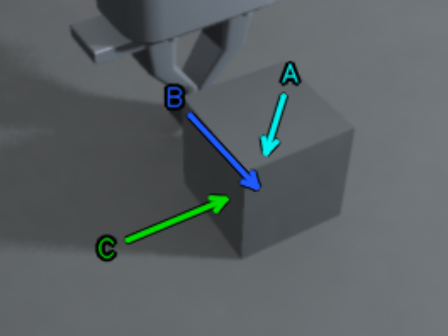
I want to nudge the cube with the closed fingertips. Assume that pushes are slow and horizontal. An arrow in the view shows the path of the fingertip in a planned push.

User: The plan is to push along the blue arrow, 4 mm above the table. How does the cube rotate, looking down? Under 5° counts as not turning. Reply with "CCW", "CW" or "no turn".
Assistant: no turn
